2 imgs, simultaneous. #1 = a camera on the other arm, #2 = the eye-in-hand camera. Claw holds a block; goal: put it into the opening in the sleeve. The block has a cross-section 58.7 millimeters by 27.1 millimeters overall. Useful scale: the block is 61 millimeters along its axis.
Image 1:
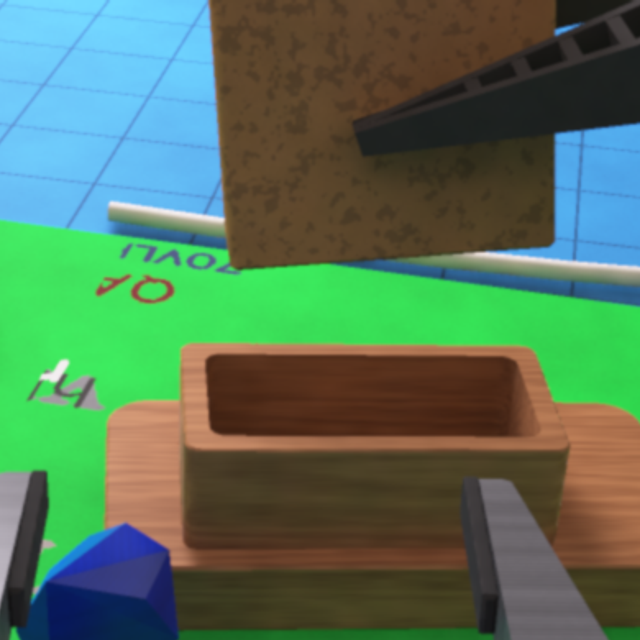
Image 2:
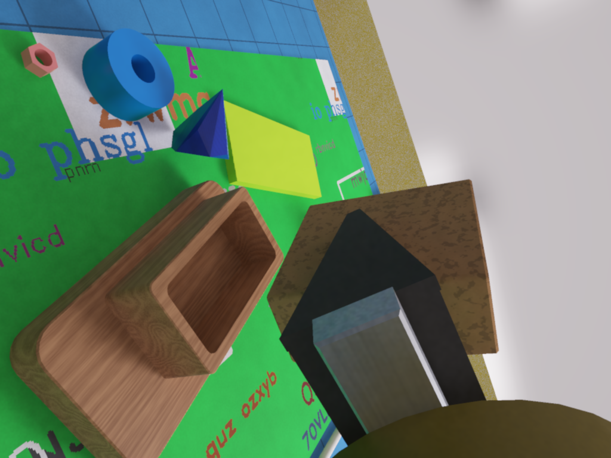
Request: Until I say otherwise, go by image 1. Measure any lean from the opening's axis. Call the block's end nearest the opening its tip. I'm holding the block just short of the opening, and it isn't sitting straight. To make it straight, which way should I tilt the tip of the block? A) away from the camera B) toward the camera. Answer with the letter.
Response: A

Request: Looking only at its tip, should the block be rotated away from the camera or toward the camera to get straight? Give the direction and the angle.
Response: Away from the camera, 9°

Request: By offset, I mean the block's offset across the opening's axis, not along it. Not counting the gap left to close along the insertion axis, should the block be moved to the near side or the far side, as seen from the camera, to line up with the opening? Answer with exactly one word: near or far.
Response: near

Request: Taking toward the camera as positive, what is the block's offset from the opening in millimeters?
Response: -8.5 mm

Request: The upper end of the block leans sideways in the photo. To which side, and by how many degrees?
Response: Left, 7°

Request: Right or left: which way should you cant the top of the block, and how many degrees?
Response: Right, 7 degrees
